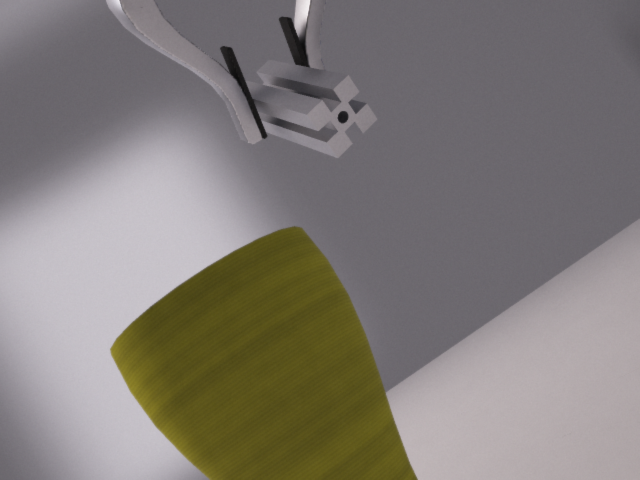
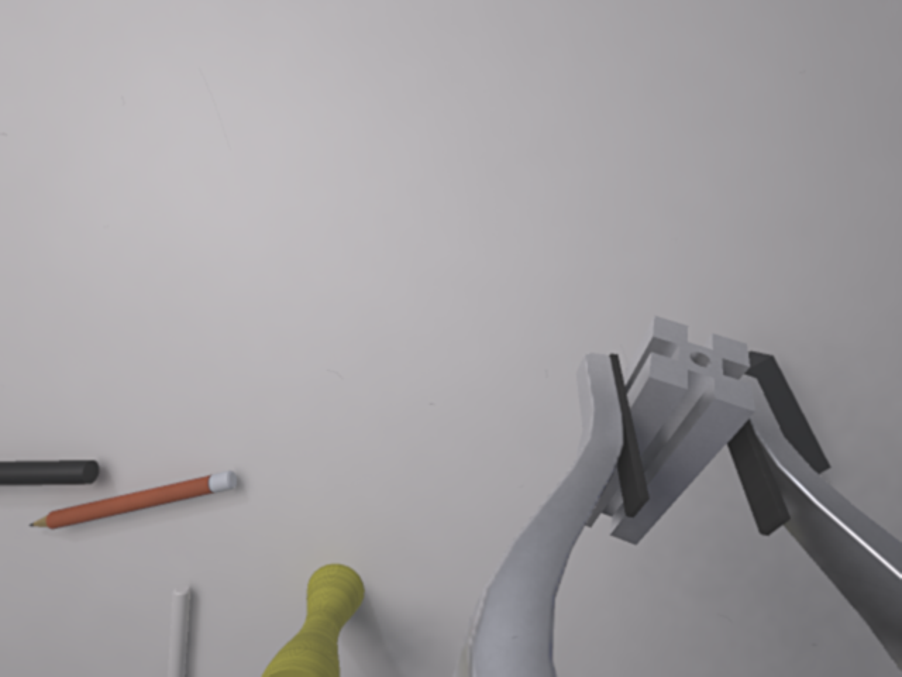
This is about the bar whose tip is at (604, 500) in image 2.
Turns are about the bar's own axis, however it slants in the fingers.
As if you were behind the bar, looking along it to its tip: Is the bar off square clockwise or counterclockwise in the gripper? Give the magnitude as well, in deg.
Clockwise, 15°
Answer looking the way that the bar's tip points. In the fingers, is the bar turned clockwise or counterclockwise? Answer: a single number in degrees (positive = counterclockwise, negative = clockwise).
-15
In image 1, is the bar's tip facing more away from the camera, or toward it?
Toward
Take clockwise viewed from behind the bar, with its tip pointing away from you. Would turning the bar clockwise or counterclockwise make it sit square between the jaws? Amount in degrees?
Counterclockwise, 15°
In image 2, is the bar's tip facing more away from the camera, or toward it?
Away
